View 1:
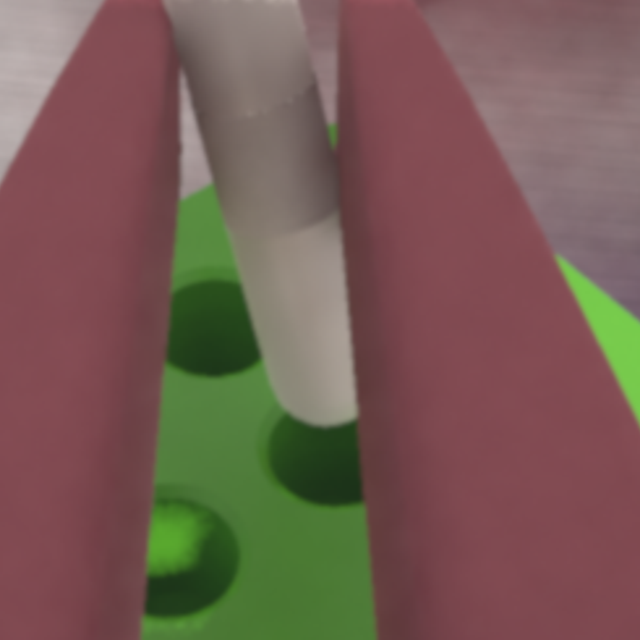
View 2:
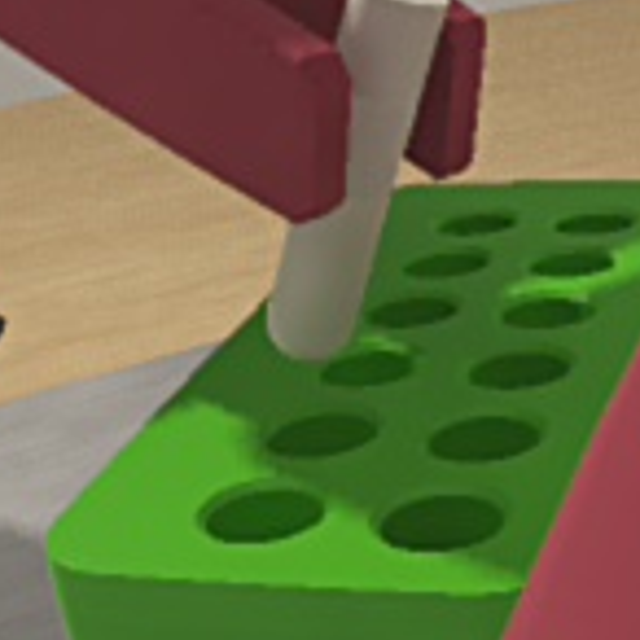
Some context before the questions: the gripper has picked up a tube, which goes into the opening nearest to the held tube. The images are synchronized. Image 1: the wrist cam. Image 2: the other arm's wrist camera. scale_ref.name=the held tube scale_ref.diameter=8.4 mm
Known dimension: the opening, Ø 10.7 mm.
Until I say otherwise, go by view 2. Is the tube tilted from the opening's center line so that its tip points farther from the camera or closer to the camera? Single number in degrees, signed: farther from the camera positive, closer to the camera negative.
+9

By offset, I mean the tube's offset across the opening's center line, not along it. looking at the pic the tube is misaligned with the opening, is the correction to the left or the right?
to the right

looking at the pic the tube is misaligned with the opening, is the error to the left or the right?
to the left

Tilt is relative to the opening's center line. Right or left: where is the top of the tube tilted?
right

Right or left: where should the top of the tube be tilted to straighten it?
left

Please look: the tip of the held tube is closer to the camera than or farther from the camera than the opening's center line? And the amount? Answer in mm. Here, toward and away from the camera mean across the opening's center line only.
farther, 2 mm

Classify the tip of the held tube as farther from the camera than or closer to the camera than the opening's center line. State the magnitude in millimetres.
farther, 2 mm
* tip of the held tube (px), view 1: x=337, y=411
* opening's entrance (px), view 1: x=334, y=444
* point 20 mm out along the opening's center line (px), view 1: x=342, y=282
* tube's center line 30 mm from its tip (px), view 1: x=243, y=50
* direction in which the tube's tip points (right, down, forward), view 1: [0.23, 0.91, 0.34]
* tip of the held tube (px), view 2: x=301, y=354
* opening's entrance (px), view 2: x=321, y=429
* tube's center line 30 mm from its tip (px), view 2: x=381, y=58
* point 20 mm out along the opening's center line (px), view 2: x=294, y=228
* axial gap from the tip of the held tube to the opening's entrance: 7 mm
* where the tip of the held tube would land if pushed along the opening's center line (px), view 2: x=311, y=423
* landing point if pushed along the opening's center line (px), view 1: x=334, y=464

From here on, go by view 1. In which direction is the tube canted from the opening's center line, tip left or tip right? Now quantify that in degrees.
right, 14°

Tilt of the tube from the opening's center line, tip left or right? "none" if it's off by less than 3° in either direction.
right
